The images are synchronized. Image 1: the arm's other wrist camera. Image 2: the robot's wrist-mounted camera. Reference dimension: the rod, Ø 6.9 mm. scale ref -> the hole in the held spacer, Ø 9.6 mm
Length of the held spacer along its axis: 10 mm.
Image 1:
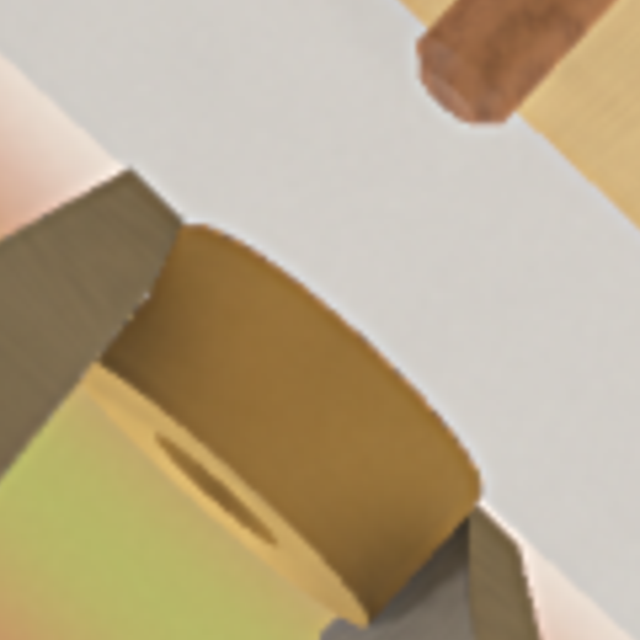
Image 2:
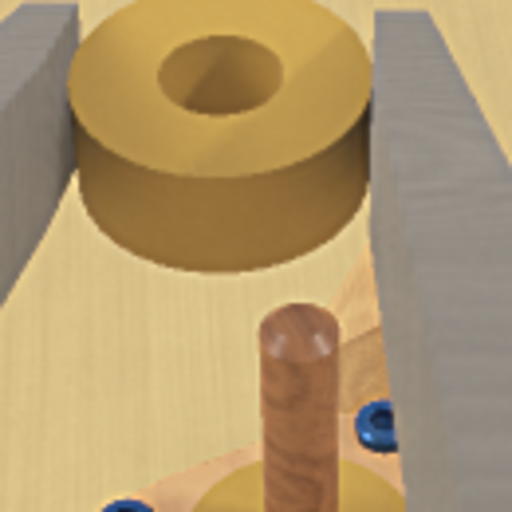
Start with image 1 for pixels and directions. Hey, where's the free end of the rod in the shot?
(446, 97)
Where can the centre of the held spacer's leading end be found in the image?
(335, 361)
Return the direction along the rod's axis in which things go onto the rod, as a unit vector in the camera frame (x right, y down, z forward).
[0.65, -0.73, 0.19]
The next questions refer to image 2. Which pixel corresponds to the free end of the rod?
(299, 321)
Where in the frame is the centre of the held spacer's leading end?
(225, 172)
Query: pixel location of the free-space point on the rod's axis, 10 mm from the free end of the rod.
(298, 235)
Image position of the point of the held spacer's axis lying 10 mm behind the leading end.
(221, 75)
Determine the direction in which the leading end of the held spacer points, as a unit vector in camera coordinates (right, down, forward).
[-0.03, 0.75, 0.66]
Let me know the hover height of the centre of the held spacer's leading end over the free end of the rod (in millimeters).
15
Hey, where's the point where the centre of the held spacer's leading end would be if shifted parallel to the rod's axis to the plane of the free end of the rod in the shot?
(231, 305)
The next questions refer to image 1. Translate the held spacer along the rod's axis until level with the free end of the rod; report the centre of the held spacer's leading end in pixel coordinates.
(508, 171)
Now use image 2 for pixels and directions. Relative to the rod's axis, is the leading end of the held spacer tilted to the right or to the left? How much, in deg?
0°
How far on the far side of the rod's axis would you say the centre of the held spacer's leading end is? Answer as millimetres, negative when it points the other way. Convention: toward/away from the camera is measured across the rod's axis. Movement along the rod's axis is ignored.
+2
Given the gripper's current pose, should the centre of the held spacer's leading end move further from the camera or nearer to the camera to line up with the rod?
Nearer
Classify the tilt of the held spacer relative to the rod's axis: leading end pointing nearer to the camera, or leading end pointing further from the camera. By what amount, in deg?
0°
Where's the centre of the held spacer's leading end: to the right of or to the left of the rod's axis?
Left
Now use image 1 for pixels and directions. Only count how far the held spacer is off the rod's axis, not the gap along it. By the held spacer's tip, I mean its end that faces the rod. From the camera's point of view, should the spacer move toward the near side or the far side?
Toward the near side.
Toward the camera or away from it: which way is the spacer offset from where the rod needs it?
Away
